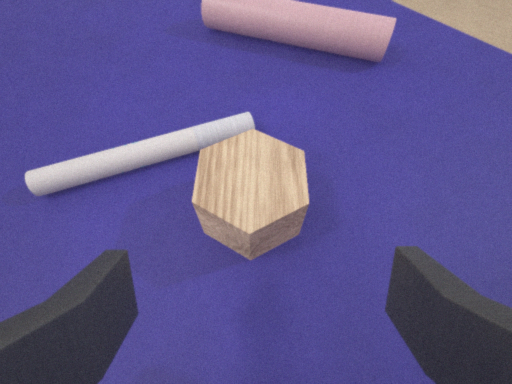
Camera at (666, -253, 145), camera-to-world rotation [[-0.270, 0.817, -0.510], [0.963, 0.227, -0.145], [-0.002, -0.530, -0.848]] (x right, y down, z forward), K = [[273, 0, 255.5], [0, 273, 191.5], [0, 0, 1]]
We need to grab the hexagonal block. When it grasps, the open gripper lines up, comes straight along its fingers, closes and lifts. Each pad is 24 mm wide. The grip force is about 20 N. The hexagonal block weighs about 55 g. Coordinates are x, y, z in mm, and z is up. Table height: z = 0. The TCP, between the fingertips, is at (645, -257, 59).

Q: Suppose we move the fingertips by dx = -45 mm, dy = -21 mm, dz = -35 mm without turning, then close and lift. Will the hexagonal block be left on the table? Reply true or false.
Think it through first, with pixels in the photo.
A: Open fingertips: (166, 202) and (320, 201)
Their height above the table: 24 mm
Way in: clear.
The fingers overlap it by 25 mm from their tips.
Width at the pads: 53 mm
Once gripped, the pads press on it head-on.
Weight: about 55 g
Center of mass: (251, 193)
The pads can hold that.
Answer: false

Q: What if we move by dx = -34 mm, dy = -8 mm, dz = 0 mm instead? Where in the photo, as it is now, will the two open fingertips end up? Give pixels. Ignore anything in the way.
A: (158, 188) and (369, 186)

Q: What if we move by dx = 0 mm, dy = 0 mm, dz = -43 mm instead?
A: (170, 307) and (349, 305)
